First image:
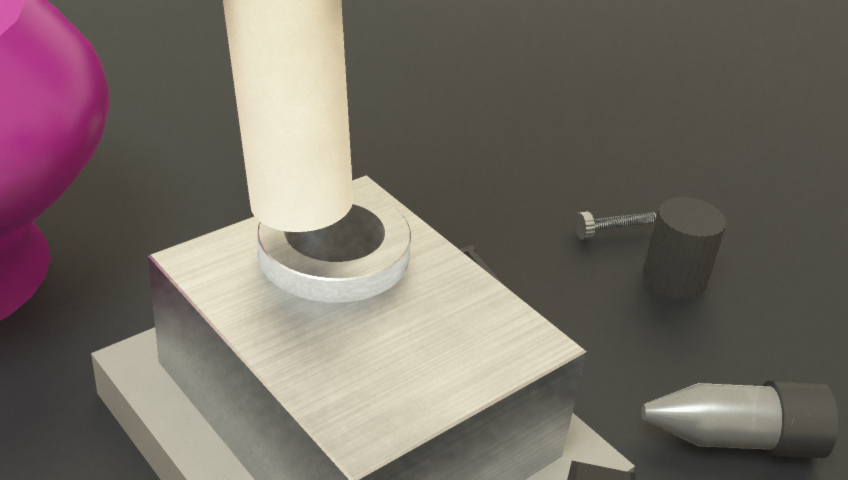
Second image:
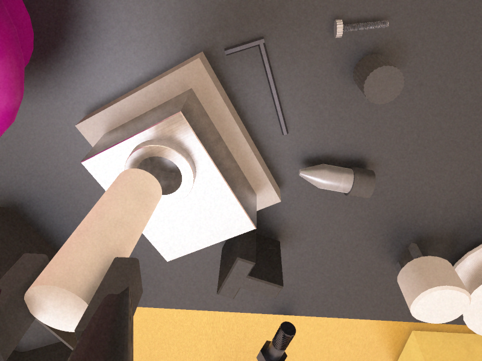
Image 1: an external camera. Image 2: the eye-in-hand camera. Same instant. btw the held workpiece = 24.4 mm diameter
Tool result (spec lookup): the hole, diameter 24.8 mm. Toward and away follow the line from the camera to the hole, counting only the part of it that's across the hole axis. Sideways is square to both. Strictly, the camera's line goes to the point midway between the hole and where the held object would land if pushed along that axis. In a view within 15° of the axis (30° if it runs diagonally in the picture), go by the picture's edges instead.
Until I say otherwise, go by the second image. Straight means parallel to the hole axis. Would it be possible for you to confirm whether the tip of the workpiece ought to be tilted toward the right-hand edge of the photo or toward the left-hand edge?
It ought to be tilted toward the left-hand edge.
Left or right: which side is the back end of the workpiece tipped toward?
Left
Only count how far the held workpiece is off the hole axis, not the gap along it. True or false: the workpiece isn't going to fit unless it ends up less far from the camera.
True
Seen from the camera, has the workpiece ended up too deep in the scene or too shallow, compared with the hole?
Too deep
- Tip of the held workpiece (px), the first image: (302, 200)
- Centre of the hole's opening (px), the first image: (334, 230)
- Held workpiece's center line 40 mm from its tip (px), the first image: (287, 49)
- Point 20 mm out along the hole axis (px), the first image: (337, 162)
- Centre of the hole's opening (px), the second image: (159, 176)
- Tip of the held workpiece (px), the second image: (139, 188)
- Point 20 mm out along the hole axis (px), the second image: (149, 198)
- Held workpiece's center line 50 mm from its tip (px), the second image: (93, 258)
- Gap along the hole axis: 10.3 mm
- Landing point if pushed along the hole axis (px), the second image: (144, 177)
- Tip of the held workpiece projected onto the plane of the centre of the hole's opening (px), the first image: (301, 235)
